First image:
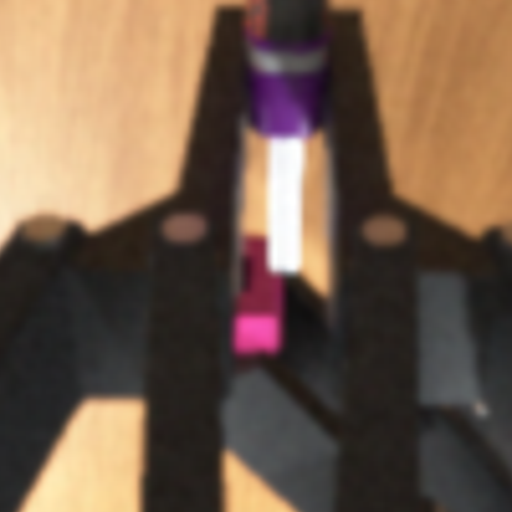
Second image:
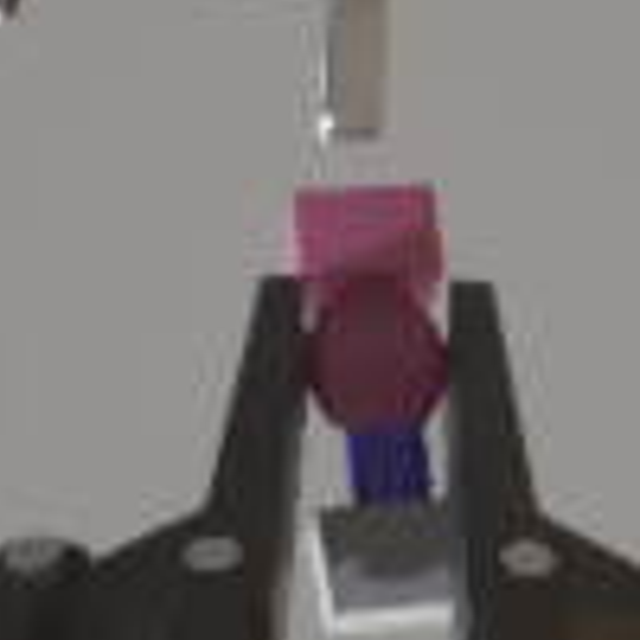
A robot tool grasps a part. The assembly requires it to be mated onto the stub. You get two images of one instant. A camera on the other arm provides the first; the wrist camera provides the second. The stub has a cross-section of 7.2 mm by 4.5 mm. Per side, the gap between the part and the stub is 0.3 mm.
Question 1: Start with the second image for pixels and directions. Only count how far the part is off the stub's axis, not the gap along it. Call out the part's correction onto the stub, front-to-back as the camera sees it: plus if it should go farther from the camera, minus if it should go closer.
-8 mm
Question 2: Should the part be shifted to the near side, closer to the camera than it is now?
Yes
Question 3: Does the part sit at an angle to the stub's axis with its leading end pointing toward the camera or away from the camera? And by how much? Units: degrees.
0°
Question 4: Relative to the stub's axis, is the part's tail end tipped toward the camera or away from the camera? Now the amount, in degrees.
0°
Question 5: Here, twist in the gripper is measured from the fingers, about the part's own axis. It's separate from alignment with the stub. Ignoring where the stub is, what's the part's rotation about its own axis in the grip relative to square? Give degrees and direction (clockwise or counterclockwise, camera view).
5° clockwise
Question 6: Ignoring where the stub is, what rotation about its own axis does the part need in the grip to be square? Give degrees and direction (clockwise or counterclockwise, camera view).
5° counterclockwise
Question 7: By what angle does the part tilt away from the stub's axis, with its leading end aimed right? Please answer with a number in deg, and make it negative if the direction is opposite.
-7
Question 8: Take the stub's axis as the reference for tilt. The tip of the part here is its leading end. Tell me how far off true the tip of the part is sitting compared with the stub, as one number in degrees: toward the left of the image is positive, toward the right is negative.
7°
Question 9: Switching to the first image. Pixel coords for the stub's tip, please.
(284, 255)
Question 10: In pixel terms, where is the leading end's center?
(237, 273)
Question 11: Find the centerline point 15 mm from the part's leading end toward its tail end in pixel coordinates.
(239, 319)
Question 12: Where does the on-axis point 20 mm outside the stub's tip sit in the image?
(283, 330)
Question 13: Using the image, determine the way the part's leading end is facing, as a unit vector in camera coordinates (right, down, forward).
[0.02, -0.67, -0.74]
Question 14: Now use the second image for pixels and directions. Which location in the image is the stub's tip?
(352, 133)
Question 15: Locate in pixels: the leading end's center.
(358, 212)
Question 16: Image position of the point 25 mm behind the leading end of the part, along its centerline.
(380, 402)
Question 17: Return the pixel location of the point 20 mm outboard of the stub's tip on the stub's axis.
(348, 287)
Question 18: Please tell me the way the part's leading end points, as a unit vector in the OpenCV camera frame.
[-0.12, -0.94, 0.32]
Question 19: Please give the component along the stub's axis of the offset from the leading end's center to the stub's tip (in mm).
6
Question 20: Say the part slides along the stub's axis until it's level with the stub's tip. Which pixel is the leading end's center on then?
(359, 165)
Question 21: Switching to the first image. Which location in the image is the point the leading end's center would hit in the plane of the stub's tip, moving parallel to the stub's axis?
(237, 248)
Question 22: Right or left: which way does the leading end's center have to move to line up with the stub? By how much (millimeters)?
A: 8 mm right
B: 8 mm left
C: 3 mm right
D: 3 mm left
A
